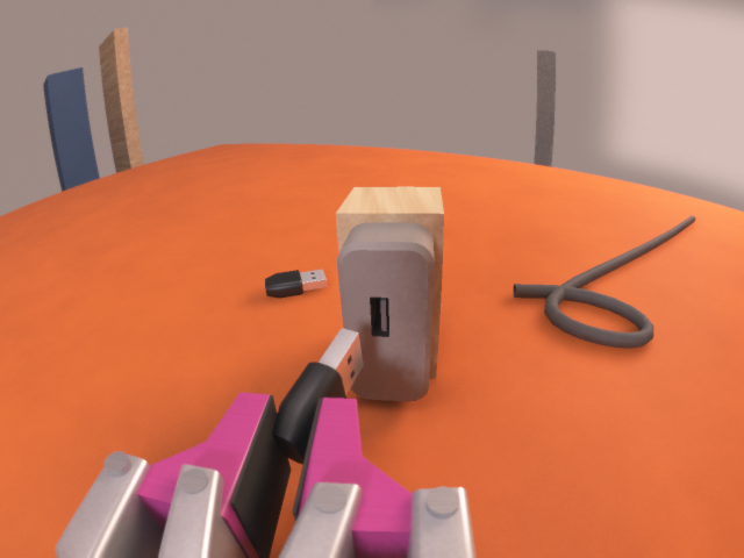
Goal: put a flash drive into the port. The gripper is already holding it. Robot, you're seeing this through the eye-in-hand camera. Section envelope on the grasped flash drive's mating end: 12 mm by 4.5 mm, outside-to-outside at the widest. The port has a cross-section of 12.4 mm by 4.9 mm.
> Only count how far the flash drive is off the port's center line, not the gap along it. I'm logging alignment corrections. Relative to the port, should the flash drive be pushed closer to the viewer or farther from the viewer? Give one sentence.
It should be pushed closer to the viewer.
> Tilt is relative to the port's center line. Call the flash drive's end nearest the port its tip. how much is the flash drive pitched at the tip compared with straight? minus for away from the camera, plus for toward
+15°
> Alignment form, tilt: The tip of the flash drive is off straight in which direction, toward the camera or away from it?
The tip is off straight by 15° toward the camera.
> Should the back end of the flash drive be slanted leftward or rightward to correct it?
It should be slanted rightward.
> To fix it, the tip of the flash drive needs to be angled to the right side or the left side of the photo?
It needs to be angled to the left side.
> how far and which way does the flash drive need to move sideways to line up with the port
4.7 mm right
